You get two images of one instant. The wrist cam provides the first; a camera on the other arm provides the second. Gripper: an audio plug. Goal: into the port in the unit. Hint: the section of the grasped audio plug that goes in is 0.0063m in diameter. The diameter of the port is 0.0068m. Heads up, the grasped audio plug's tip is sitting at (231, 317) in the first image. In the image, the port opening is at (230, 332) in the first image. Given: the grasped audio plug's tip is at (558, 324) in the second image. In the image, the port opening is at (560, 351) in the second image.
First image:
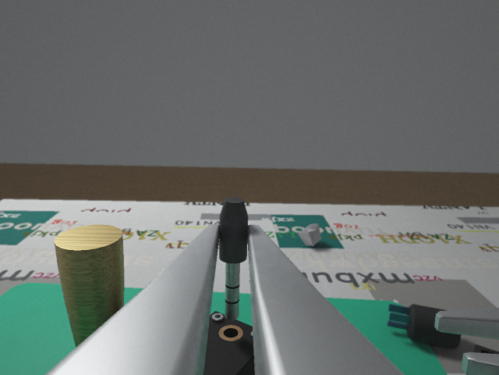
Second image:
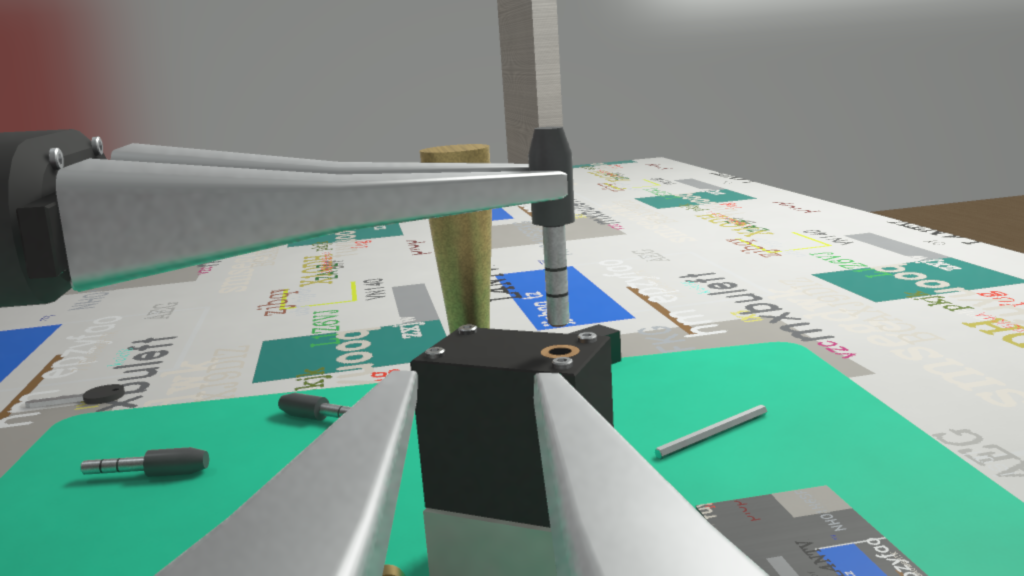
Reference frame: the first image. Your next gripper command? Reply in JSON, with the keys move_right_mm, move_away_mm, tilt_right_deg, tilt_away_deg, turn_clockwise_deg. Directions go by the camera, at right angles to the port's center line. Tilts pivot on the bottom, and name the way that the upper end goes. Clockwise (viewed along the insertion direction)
{"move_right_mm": -0.2, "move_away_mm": 0.0, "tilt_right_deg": 0, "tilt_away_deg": 0, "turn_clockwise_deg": 0}
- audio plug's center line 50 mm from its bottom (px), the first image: (233, 213)
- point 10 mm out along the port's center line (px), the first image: (231, 313)
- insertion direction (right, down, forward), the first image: [-0.03, 0.96, 0.28]
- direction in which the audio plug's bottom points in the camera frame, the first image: [-0.03, 0.96, 0.28]
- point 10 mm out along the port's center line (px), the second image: (558, 318)
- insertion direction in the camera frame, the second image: [0.07, 0.96, 0.26]
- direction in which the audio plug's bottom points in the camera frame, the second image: [0.06, 0.96, 0.26]
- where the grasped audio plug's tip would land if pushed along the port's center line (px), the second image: (560, 351)
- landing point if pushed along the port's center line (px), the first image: (231, 332)
